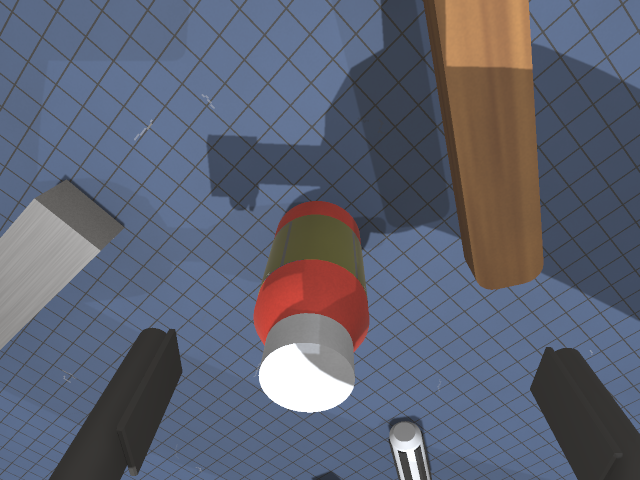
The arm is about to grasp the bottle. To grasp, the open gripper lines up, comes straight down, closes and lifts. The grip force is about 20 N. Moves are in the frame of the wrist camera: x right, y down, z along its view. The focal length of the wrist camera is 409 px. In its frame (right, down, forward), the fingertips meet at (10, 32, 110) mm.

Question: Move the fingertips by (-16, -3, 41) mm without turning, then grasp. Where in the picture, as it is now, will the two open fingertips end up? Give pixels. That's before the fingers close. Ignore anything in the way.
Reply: (173, 312) and (433, 325)

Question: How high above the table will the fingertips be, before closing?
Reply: 53 mm

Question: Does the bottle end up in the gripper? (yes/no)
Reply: yes

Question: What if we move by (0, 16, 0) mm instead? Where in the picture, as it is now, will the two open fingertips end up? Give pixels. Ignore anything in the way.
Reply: (179, 407) and (536, 426)
